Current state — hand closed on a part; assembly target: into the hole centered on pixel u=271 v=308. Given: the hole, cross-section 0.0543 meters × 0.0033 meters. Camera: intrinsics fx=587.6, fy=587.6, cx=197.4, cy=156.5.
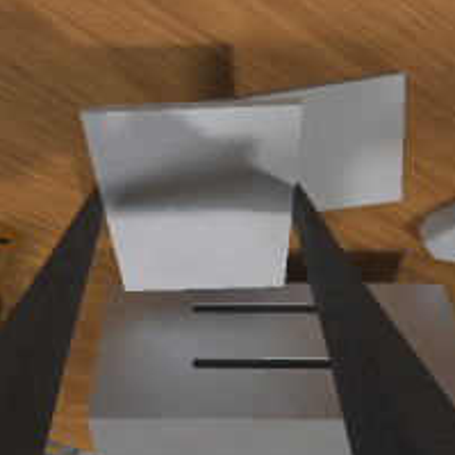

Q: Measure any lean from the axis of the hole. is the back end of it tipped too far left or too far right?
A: left
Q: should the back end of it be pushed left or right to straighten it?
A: right
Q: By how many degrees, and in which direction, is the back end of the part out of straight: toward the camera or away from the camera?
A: 6°, toward the camera
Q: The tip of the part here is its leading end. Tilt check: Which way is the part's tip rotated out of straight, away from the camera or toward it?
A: The tip is rotated 6° away from the camera.
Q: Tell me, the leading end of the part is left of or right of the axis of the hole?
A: left
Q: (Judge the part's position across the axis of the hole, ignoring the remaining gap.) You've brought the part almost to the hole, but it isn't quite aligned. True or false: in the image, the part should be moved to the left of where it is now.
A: False
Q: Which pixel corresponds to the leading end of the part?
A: [204, 285]
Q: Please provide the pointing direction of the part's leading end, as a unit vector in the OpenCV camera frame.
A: [0.05, 0.70, 0.71]
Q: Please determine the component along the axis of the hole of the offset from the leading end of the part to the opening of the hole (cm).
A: 1.01
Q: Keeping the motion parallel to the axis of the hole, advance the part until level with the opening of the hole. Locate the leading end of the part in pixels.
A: [204, 303]
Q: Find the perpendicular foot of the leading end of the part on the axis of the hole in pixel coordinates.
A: [273, 290]
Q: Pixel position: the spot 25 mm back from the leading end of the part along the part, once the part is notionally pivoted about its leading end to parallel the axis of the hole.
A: [204, 235]
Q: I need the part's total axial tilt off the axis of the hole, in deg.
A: 6
